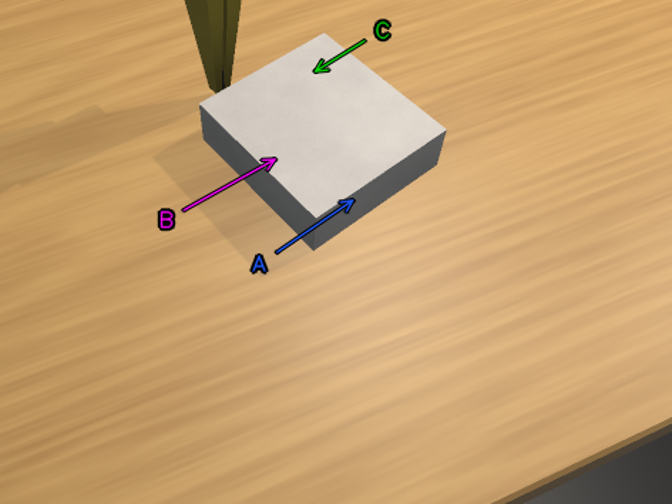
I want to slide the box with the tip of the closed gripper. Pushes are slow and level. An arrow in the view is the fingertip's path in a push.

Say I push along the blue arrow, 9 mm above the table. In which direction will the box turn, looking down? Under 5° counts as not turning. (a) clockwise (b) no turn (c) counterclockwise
c

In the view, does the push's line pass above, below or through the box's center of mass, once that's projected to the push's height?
Below it

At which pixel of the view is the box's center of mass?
[319, 134]

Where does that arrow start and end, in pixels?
From [276, 252] to [352, 200]
